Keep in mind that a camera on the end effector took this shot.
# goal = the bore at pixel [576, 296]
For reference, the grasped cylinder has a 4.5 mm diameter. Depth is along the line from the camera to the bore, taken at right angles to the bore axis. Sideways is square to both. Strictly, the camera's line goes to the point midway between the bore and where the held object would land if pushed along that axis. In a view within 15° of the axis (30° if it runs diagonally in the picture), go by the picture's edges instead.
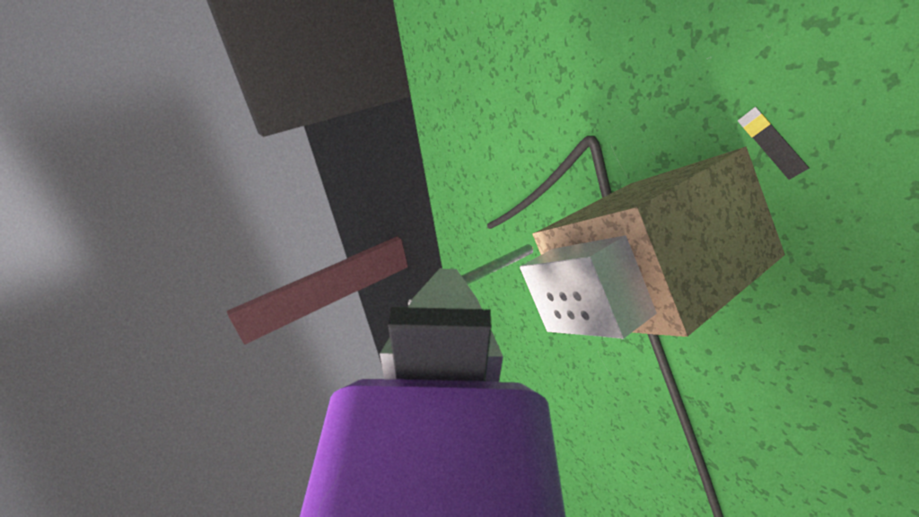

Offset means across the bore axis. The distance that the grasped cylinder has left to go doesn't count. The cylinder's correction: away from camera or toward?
Toward the camera.

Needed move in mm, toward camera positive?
1.2 mm

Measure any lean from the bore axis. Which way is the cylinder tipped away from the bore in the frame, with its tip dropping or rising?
dropping

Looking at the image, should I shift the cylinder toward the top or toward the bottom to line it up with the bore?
Shift it toward the bottom of the image.
